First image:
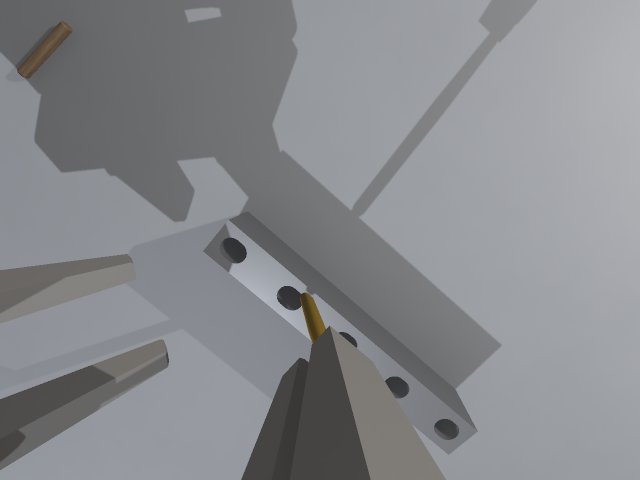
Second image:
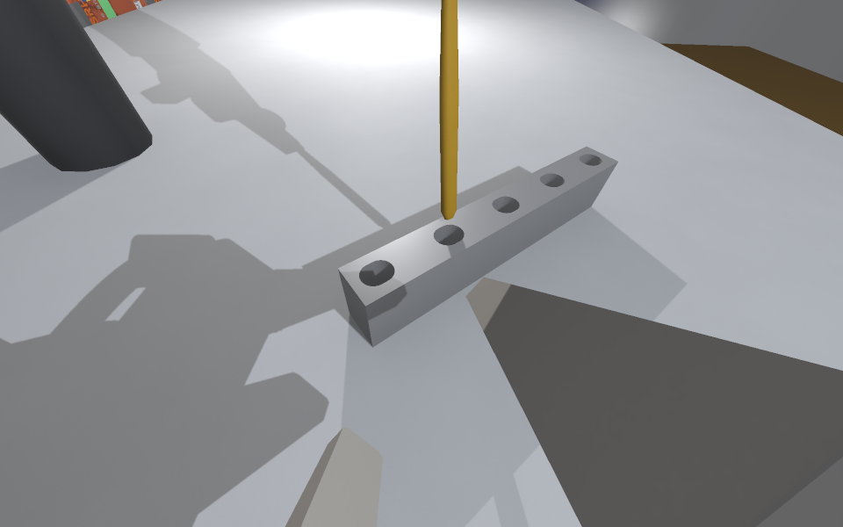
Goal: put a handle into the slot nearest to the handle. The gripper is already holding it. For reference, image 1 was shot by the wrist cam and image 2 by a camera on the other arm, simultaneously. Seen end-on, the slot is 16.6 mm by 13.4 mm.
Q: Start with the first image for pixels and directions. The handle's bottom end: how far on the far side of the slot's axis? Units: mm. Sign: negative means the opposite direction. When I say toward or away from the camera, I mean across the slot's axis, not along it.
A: -4.9
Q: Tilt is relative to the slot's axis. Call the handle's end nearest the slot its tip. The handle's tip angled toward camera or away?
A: away
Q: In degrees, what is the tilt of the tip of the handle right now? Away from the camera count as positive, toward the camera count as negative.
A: +11°
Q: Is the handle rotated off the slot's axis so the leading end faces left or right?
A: Left
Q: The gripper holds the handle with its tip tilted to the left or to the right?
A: The tip is tilted to the left.
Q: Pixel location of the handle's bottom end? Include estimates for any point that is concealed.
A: (306, 297)
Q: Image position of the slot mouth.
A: (289, 298)
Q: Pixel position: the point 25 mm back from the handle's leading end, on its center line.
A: (310, 309)
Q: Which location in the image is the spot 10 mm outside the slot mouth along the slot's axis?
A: (287, 305)
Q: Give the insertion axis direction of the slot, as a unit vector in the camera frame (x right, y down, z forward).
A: [0.06, -0.21, 0.98]
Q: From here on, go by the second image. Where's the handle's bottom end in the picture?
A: (448, 217)
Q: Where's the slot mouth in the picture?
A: (448, 234)
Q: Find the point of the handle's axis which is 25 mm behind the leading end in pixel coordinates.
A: (448, 171)
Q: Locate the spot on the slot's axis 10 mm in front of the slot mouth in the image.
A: (451, 220)
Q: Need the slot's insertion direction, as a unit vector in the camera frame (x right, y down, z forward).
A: [-0.03, 0.66, 0.75]
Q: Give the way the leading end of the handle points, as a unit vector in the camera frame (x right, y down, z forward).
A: [0.06, 0.80, 0.60]
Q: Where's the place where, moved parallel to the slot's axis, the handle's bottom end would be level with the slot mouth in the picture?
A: (448, 221)
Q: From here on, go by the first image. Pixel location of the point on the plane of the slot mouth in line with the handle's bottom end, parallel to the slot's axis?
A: (306, 295)
